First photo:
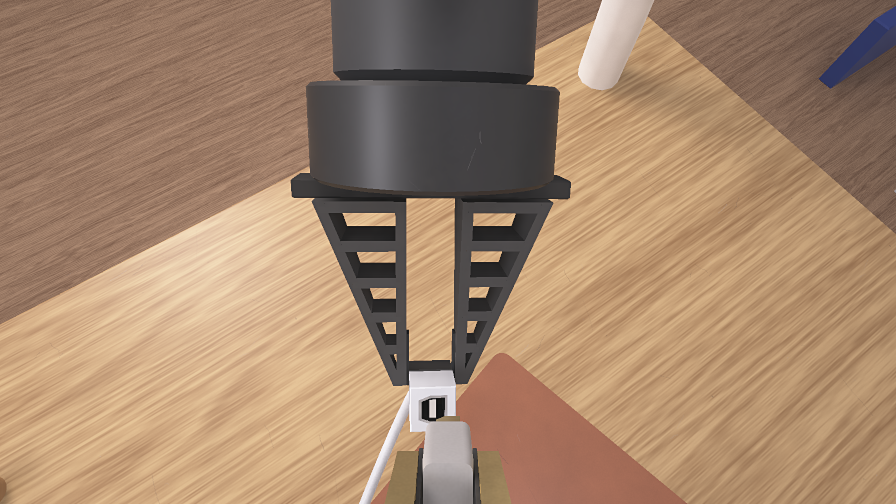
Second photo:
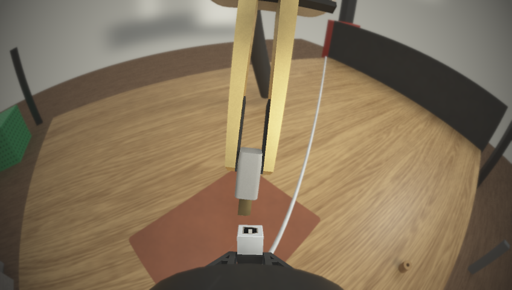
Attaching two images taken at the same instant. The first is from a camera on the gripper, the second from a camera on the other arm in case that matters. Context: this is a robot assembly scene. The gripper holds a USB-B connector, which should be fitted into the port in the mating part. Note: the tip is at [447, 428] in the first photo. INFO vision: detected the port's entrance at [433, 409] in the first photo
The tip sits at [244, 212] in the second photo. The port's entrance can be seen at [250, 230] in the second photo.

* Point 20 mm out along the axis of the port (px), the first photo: [436, 442]
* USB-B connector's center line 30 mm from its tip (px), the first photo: [447, 473]
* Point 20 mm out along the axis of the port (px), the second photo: [251, 200]
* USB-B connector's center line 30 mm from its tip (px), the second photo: [249, 165]
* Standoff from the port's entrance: 11.8 mm
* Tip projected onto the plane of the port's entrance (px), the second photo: [243, 230]
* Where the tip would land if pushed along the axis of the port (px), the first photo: [444, 409]
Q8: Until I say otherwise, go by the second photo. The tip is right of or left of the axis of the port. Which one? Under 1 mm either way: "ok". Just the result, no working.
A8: Left
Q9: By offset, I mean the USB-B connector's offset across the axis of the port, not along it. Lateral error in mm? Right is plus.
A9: -3.9 mm
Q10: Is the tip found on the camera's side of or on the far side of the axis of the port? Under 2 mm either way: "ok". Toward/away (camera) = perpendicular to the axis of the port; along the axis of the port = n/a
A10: ok
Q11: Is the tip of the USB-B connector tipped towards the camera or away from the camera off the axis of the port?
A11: Away
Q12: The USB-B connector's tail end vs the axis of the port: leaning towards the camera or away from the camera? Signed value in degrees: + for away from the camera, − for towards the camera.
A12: -9
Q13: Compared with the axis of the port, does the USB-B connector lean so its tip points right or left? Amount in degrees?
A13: Left, 5°
